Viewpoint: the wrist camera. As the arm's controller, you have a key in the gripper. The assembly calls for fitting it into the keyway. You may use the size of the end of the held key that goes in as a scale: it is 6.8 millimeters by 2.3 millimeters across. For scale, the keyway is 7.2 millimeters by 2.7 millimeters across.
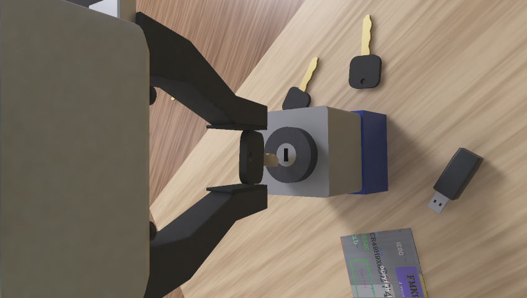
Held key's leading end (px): (276, 160)
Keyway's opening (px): (286, 154)
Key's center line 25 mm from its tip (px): (262, 158)
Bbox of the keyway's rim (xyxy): [284, 148, 288, 161]
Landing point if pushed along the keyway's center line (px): (280, 160)

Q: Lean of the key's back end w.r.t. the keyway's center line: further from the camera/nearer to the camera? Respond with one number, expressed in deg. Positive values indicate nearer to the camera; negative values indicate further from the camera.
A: 19

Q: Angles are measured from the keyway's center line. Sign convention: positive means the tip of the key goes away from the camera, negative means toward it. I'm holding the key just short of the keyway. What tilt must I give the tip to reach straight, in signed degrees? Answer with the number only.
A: -19

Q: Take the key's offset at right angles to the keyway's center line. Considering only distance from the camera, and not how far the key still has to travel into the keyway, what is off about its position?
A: It is too far from the camera

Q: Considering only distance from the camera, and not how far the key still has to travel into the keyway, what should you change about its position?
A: Move it closer to the camera

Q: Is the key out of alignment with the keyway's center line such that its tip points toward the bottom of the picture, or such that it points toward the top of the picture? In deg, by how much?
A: 3° down

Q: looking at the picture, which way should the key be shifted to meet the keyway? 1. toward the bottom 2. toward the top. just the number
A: 2

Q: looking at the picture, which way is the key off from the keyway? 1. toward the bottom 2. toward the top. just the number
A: 1
